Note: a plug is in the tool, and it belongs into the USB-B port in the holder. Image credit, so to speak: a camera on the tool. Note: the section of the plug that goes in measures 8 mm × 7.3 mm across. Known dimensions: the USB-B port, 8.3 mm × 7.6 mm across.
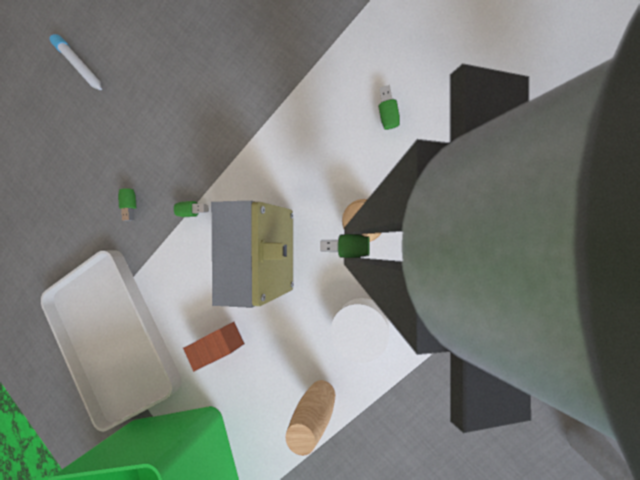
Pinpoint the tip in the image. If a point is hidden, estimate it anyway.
(321, 245)
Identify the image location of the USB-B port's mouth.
(284, 250)
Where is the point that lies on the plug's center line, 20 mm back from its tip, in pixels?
(352, 246)
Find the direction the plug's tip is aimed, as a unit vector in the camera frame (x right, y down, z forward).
[-0.97, 0.00, 0.24]
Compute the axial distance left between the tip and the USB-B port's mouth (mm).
26.3
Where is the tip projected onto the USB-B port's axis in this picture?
(322, 251)
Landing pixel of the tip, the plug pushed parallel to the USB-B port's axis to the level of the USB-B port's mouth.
(282, 245)
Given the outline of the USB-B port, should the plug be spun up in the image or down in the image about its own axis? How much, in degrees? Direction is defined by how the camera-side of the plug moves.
Hard to tell from this view: probably between 23° up and 14° down. A closer look or another angle would help.
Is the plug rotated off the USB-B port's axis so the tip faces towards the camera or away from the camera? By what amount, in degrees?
0°
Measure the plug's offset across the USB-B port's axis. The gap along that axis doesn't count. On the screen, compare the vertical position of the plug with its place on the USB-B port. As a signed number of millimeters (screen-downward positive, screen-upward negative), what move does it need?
+3.5 mm
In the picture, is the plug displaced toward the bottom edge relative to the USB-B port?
No
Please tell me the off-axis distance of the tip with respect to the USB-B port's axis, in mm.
5.1
